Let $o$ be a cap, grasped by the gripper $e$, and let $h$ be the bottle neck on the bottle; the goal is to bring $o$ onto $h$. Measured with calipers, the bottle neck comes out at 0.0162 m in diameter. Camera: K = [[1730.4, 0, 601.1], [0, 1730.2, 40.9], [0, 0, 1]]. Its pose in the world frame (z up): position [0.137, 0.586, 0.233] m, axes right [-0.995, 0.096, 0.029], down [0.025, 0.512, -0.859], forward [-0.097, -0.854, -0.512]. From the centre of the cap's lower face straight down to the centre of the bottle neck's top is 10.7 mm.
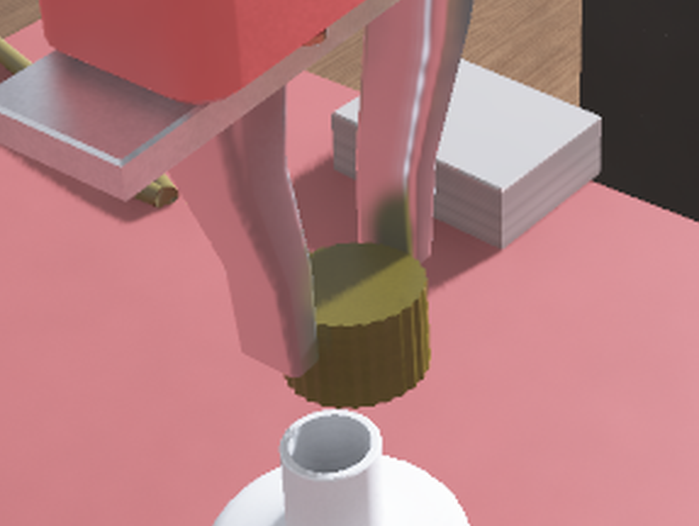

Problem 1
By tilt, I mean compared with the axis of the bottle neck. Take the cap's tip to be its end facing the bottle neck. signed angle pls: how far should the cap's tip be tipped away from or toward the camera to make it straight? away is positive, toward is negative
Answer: +5°
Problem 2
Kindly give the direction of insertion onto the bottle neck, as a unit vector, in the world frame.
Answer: [0.00, 0.00, -1.00]
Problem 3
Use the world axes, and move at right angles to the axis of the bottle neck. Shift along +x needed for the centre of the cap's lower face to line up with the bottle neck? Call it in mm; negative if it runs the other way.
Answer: 5
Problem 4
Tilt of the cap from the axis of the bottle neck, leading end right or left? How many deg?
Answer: 1° right
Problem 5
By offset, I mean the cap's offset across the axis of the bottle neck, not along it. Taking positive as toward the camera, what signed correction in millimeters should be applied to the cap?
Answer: +6 mm
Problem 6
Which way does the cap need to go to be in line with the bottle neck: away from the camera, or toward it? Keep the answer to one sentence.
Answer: It needs to go toward the camera.
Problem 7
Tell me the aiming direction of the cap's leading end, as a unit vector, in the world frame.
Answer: [-0.02, 0.09, -1.00]
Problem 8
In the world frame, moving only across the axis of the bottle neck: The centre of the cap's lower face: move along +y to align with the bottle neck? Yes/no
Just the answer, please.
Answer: Yes
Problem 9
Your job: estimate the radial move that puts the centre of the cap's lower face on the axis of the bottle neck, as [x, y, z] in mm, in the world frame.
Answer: [4.6, 6.8, 0.0]
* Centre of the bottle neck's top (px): x=330, y=443
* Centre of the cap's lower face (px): x=357, y=362
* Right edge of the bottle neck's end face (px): x=380, y=438
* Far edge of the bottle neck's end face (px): x=328, y=408
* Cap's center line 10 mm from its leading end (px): x=353, y=311
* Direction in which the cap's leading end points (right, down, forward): [0.00, 0.90, 0.44]
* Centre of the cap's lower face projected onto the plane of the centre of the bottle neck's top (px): x=360, y=412
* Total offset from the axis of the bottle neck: 8 mm
